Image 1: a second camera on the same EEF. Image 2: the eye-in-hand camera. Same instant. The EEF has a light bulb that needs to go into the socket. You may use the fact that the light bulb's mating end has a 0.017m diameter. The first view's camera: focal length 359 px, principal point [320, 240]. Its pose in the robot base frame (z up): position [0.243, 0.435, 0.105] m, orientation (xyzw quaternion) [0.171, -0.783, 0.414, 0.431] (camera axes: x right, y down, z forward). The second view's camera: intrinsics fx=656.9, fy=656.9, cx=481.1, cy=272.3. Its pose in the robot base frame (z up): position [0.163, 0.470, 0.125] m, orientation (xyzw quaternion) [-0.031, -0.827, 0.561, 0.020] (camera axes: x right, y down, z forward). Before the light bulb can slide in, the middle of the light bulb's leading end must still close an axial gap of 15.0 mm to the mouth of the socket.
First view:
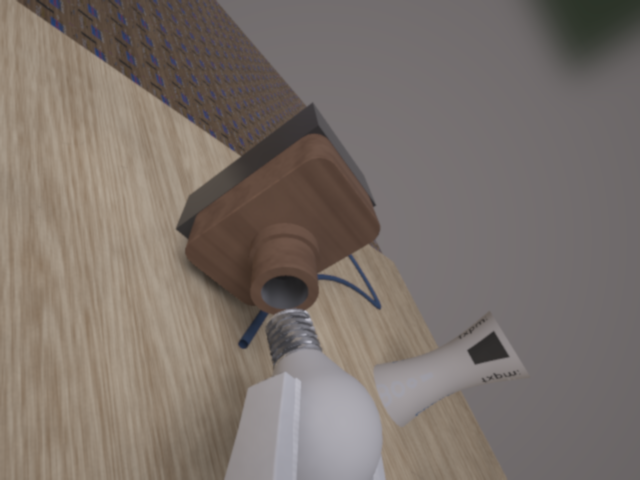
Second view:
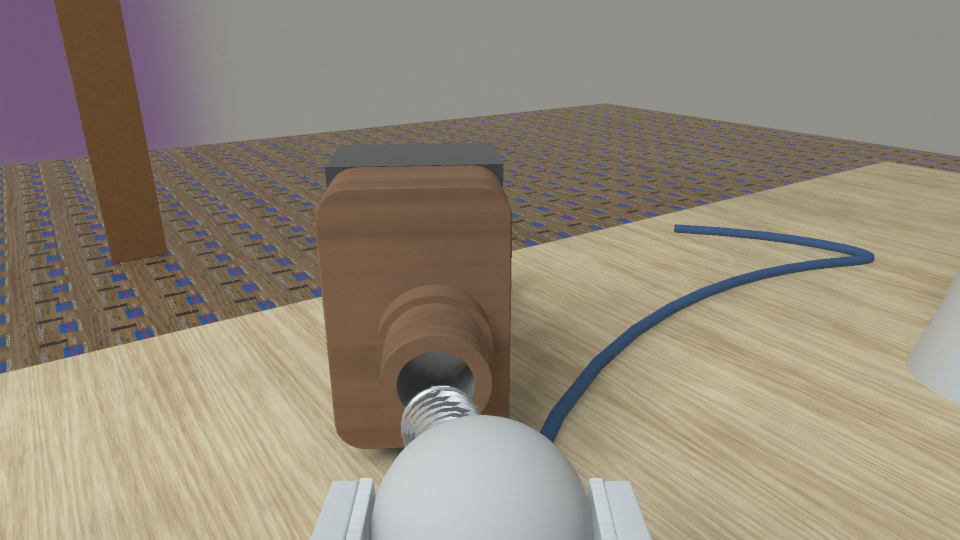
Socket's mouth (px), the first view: [285, 292]
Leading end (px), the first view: [288, 323]
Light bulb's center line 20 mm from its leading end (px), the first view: [302, 374]
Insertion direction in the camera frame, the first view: [-0.09, -0.60, 0.80]
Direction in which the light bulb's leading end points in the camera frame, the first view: [-0.29, -0.63, 0.73]
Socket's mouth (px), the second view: [435, 386]
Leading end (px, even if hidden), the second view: [439, 420]
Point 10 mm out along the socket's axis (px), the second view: [436, 410]
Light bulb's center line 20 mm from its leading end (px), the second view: [458, 469]
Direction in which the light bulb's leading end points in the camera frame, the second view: [-0.24, -0.24, 0.94]
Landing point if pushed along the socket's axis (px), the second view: [438, 383]
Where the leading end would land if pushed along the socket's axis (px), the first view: [287, 292]
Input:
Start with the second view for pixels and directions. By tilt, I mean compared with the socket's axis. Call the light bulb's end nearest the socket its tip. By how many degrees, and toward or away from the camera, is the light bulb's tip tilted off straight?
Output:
7.6 degrees, away from the camera.
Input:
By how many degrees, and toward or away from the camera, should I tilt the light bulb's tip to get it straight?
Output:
7.6 degrees, toward the camera.
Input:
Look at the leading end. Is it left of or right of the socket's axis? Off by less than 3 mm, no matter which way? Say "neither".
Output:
neither
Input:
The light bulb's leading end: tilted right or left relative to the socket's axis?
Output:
Left
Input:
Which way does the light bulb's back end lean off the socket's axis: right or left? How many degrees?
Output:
9.6 degrees right
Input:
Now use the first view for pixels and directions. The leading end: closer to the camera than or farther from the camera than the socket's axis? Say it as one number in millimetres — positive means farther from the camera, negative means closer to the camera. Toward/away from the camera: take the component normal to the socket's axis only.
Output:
0
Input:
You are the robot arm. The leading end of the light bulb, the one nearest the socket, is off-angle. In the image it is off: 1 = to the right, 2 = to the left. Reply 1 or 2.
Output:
2
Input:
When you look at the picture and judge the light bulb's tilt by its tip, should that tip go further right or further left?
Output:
The tip should go further right.
